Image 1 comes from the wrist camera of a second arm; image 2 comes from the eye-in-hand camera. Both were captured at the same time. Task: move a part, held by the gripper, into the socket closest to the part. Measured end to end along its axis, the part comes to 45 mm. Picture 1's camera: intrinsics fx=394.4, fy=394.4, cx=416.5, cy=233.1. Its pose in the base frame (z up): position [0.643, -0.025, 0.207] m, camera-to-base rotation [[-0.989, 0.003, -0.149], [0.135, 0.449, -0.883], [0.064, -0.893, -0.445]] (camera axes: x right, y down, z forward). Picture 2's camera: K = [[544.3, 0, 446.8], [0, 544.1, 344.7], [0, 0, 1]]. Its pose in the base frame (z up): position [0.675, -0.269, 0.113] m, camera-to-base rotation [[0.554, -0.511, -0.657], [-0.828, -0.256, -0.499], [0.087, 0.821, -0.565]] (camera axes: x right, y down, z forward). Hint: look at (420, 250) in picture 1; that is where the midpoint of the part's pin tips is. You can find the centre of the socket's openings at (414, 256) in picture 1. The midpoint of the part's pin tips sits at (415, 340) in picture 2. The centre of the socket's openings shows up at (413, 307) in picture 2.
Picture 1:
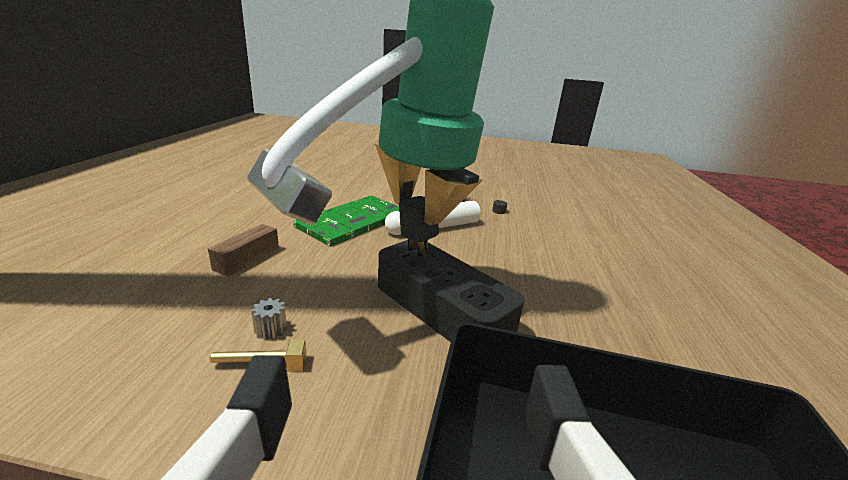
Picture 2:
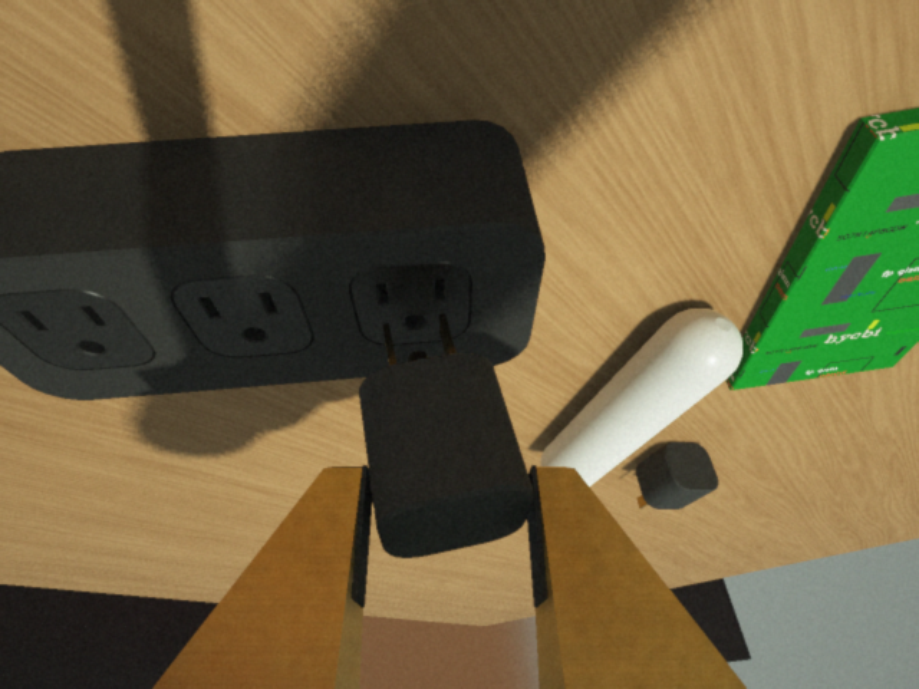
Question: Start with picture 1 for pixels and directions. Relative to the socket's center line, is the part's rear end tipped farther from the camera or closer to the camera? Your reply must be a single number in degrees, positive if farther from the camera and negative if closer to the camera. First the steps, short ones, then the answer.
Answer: Tip at (420, 250)
30 mm back along its center line: (419, 218)
If it were straight, that would be at (423, 219)
The difference has a component of 0.7 px farther from the camera
At about 0.48 px/mm, that's 0.7 / 0.48 = 1.5 mm
Its rear end leans asin(1.5 / 30) = 3° that way, so its tip points closer to the camera
Final answer: 3
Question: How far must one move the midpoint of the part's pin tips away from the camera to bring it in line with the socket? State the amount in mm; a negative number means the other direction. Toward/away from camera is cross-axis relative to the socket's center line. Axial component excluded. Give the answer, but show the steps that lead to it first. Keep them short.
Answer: Picture 1: tip at (420, 250), socket at (414, 256)
Picture 2: tip at (415, 340), socket at (413, 307)
Let g be the gap along the axis, d the offset away from picture 1's camera, and s the offset to the right in picture 1
s ≈ 4.8 mm
In picture 1 it looks 6.3 mm out along the axis: 0.87 g + 0.5 d = 6.3
In picture 2 it looks 0.2 mm across the axis (right is positive): 0.73 d - 0.68 s = 0.2
Solving: g = 4.5 mm, d = 4.7 mm
Final answer: -4.7
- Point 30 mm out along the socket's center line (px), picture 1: (417, 226)
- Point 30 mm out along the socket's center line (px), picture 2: (420, 425)
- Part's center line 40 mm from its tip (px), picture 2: (451, 502)
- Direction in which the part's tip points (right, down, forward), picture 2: [-0.21, -0.77, 0.60]
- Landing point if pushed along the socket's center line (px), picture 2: (414, 324)
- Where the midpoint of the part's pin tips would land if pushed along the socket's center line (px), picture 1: (420, 254)
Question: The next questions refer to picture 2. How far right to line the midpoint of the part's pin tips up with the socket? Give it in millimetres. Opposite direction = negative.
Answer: -0.2
